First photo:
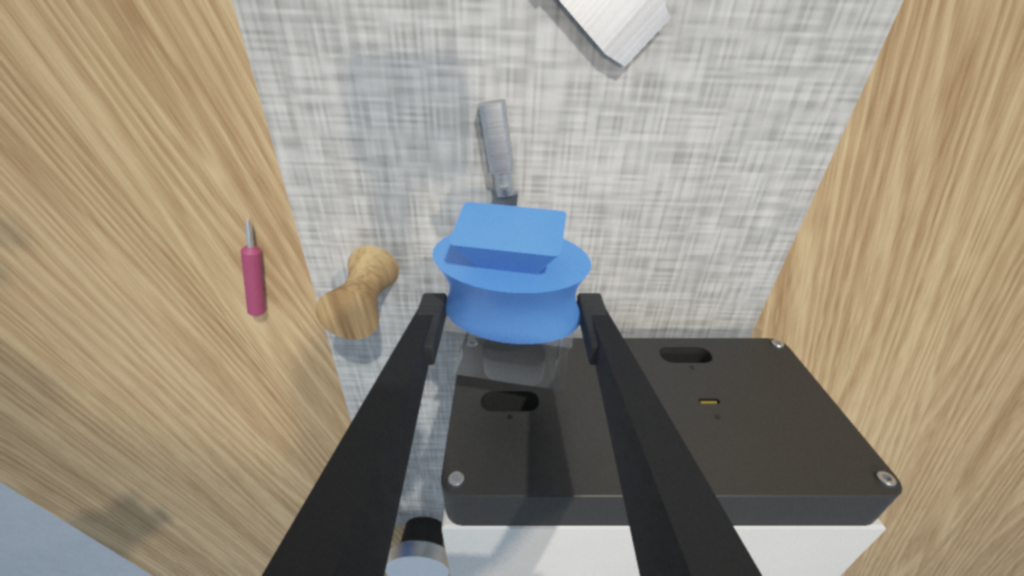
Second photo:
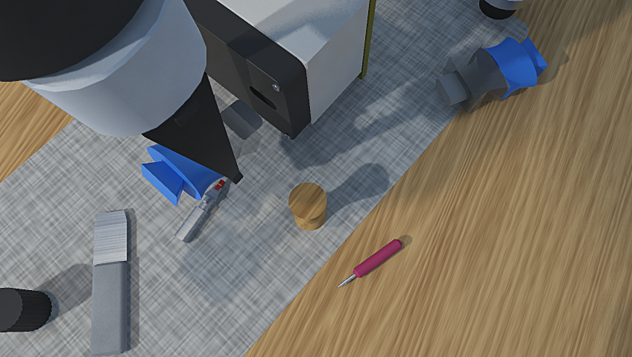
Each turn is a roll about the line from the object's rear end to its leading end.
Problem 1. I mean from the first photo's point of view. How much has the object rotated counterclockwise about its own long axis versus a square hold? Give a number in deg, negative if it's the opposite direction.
-9.9

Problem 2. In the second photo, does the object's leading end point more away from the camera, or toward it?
away

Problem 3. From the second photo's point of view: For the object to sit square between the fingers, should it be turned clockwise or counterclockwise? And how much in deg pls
counterclockwise, 9.9°

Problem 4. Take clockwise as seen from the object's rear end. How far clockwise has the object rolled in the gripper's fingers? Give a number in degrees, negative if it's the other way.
9.9
